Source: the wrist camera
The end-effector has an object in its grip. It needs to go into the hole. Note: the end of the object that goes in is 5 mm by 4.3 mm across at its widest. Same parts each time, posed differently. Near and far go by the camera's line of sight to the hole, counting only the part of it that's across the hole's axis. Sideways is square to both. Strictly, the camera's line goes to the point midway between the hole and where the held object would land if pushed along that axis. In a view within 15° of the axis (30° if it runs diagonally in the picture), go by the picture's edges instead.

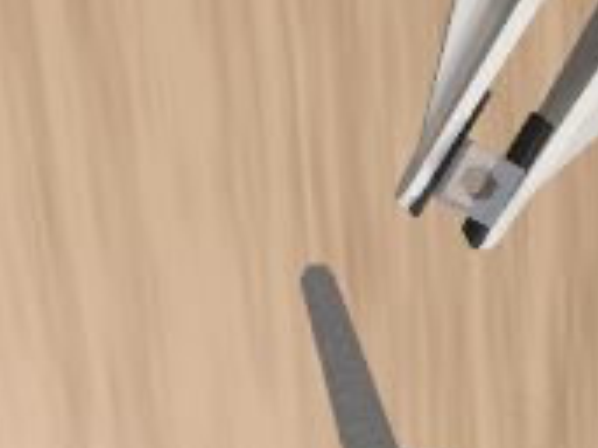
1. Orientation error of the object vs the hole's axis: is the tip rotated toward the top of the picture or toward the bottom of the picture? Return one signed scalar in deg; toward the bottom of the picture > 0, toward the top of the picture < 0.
-3

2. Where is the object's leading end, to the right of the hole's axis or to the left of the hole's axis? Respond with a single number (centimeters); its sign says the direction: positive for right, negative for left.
-2.76

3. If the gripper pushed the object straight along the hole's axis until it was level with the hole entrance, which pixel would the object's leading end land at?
(309, 244)

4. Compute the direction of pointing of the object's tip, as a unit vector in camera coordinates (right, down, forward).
[-0.02, -0.29, 0.96]

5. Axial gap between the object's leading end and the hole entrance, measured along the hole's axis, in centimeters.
Hard to tell when looking along the axis: probably 1.70 to 3.90 cm. A side view would help.

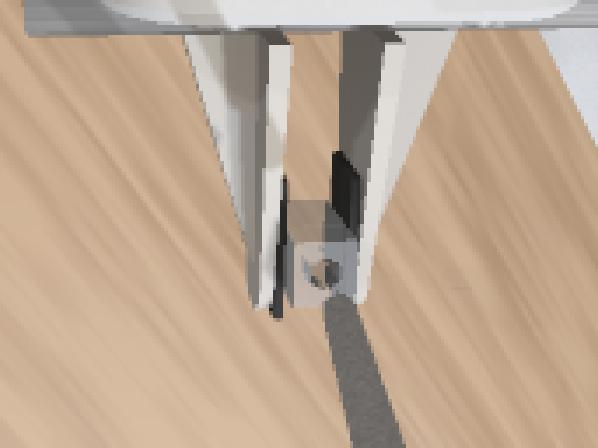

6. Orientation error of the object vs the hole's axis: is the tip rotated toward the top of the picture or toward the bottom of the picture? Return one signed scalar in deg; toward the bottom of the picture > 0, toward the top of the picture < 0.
+8

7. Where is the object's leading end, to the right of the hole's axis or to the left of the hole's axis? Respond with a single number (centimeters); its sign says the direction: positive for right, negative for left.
-0.14

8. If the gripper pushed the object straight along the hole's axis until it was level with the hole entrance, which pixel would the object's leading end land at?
(316, 274)

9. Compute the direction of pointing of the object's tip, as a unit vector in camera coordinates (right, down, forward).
[0.01, -0.25, 0.97]

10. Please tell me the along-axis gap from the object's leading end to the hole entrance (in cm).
1.45 cm

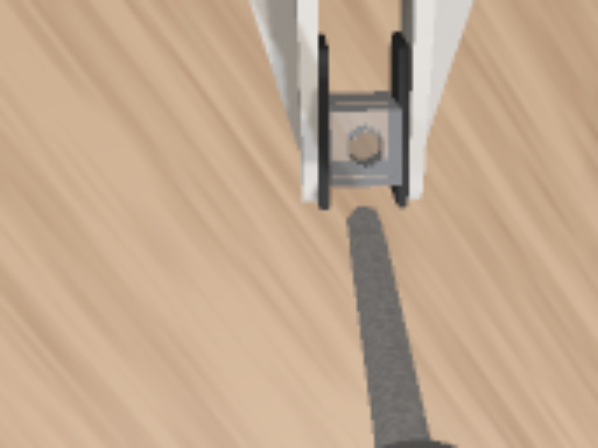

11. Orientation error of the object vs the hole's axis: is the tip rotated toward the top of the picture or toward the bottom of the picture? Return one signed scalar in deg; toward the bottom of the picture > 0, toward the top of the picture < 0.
-4

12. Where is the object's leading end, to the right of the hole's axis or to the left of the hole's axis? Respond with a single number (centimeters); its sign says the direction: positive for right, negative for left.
-0.04

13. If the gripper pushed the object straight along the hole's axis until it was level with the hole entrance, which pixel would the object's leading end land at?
(361, 214)

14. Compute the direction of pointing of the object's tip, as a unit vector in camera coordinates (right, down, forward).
[0.04, -0.37, 0.93]

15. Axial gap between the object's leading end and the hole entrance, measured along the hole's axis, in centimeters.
Hard to tell when looking along the axis: probably 0.00 to 1.50 cm. A side view would help.

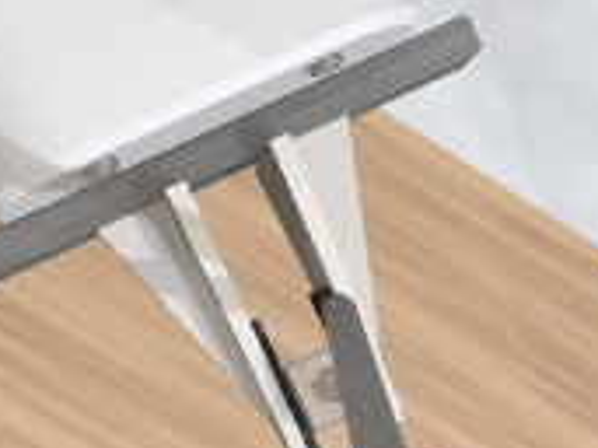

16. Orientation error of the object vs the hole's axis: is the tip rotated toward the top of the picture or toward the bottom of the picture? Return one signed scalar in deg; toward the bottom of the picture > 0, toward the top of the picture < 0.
-20

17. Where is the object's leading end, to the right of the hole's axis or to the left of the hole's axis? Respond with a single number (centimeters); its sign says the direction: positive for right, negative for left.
+0.07

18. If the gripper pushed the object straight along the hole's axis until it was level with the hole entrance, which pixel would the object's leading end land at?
(337, 310)

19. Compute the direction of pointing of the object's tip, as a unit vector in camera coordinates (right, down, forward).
[0.01, -0.25, 0.97]

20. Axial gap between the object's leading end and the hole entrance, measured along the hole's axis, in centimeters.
Hard to tell when looking along the axis: probably 0.00 to 1.30 cm. A side view would help.

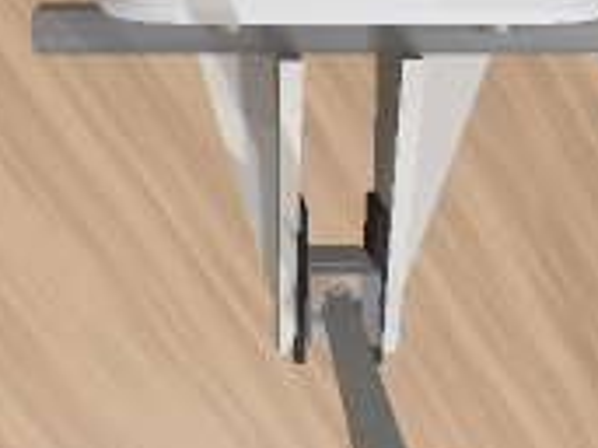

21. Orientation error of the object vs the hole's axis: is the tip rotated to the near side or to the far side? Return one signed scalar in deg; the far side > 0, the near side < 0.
+2

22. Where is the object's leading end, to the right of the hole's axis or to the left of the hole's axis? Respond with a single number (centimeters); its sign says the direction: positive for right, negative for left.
-0.07

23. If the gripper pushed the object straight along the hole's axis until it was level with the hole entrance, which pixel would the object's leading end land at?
(338, 308)

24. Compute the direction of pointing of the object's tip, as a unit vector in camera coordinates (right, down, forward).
[0.01, -0.25, 0.97]

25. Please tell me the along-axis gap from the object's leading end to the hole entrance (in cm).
0.02 cm

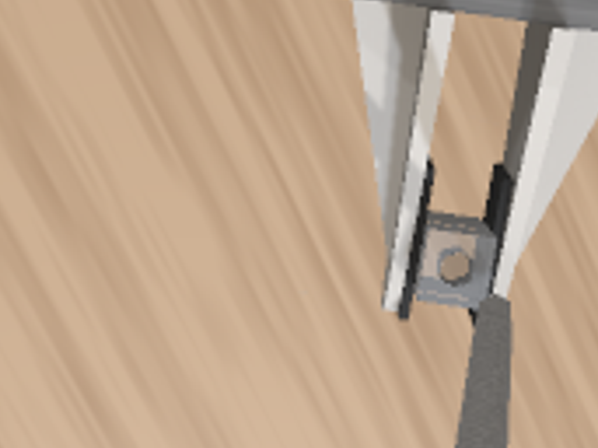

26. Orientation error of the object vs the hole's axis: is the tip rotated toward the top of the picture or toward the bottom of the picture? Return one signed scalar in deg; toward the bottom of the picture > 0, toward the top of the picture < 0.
-1

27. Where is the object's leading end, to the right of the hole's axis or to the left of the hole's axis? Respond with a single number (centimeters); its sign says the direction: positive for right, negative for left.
+0.50

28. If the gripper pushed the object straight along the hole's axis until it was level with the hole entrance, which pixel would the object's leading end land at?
(490, 302)

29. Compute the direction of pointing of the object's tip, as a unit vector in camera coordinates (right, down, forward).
[0.21, -0.25, 0.95]

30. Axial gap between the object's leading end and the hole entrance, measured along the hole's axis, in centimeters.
Hard to tell when looking along the axis: probably 0.00 to 1.60 cm. A side view would help.

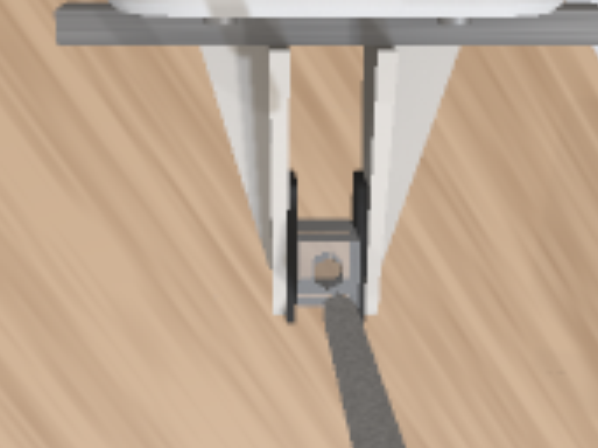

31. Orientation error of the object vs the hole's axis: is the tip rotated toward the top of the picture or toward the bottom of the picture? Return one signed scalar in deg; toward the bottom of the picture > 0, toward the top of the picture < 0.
0

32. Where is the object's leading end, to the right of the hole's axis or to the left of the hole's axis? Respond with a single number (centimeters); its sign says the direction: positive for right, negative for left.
0.00

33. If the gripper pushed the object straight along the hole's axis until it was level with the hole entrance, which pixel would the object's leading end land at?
(328, 273)

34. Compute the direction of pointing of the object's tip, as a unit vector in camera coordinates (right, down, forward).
[0.01, -0.25, 0.97]

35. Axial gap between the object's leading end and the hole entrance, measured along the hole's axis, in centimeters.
Hard to tell when looking along the axis: probably 1.50 to 3.70 cm. A side view would help.

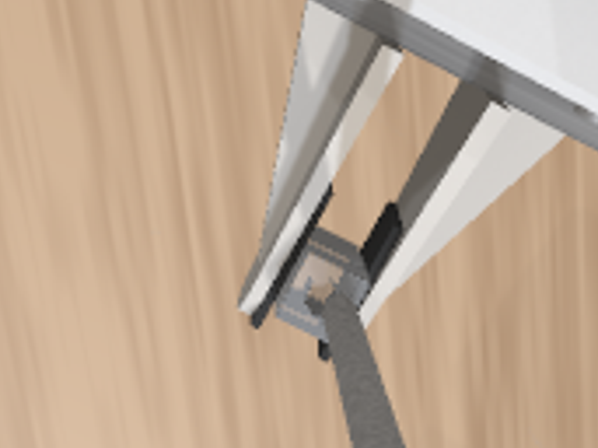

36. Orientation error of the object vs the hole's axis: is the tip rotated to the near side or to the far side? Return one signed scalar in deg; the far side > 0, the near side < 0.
+3

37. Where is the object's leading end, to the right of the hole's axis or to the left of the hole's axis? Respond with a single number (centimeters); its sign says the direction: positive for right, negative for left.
+0.20

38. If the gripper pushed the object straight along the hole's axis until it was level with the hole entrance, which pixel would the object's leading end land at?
(338, 308)

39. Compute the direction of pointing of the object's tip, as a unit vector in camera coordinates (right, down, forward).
[0.01, -0.25, 0.97]

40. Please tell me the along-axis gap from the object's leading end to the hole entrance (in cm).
0.03 cm
